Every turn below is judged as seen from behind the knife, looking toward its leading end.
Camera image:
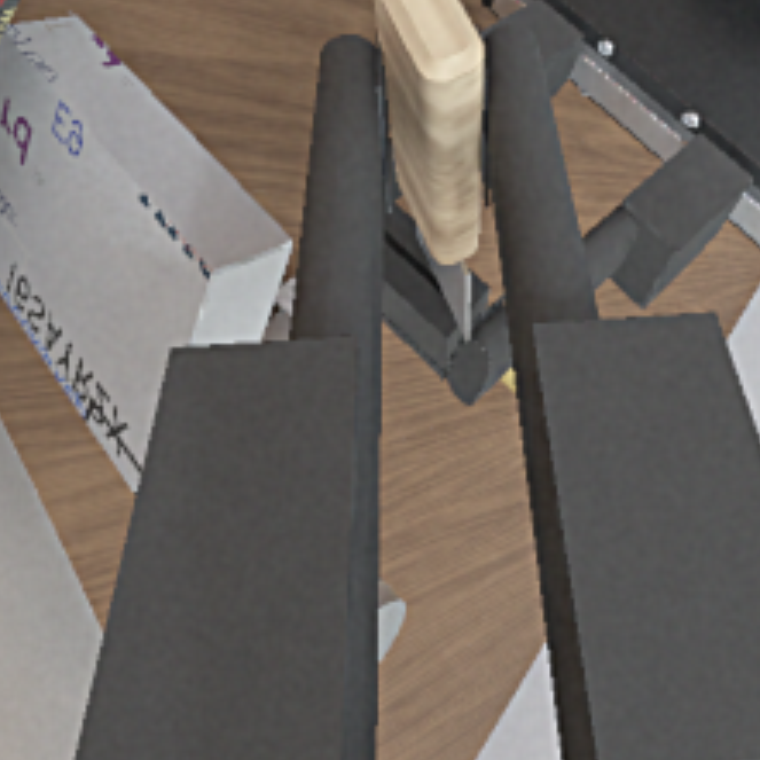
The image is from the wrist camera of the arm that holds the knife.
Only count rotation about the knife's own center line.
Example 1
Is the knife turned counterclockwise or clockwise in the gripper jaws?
counterclockwise
